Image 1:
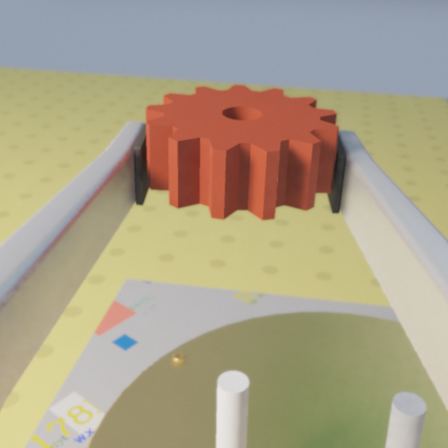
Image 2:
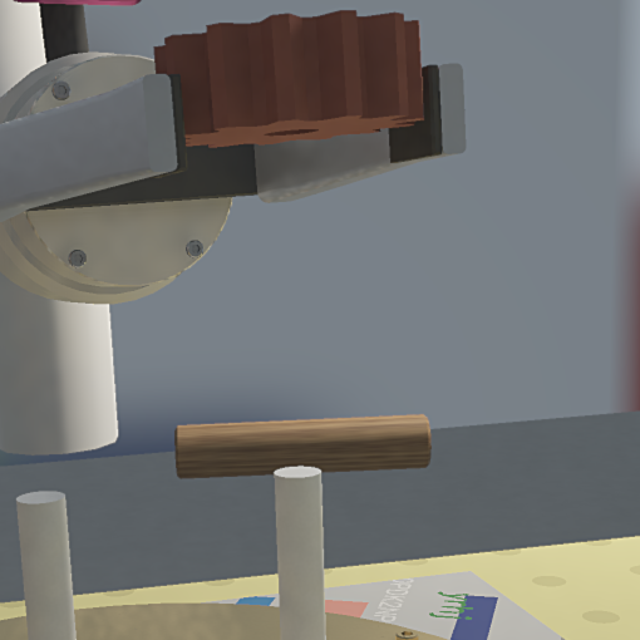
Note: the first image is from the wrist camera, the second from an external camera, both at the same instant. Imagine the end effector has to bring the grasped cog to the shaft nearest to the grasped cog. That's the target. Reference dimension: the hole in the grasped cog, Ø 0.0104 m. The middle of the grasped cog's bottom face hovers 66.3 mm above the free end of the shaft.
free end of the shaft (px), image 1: (233, 381)
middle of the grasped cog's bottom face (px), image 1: (239, 174)
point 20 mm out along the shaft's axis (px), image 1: (234, 326)
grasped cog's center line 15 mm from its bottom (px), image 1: (242, 121)
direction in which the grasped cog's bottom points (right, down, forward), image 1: [-0.04, 0.91, 0.41]
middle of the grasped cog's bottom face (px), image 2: (291, 132)
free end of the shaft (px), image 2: (297, 471)
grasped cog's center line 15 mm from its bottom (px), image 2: (285, 49)
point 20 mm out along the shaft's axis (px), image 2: (294, 374)
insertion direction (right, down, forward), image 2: [0.05, 0.97, 0.22]
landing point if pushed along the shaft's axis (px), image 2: (302, 474)
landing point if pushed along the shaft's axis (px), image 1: (233, 375)
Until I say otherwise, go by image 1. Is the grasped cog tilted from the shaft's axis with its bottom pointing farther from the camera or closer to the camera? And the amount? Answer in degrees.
farther, 3°
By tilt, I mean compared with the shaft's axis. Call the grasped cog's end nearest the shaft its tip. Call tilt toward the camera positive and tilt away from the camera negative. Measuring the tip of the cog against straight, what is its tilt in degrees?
-3°
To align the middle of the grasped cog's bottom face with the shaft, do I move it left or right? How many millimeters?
left, 0.1 mm
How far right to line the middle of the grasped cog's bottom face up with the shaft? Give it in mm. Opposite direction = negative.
-0.1
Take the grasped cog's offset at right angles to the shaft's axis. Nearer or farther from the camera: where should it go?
nearer
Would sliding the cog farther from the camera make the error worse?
Yes
